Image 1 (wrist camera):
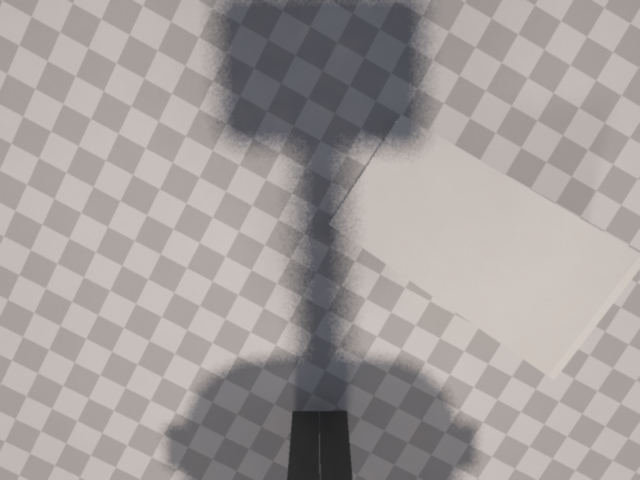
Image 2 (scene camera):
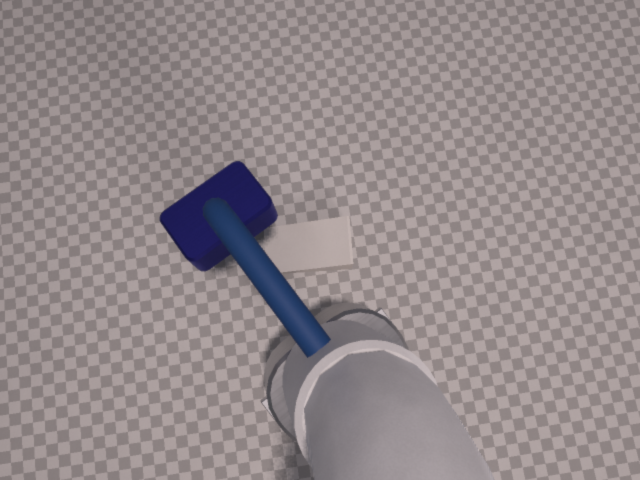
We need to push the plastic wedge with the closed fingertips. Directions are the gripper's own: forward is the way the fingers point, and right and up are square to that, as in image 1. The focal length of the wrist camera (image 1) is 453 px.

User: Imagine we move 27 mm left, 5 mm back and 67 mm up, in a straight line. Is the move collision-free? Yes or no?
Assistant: Yes

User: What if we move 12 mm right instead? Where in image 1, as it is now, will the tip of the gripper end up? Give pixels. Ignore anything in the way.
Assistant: [359, 431]
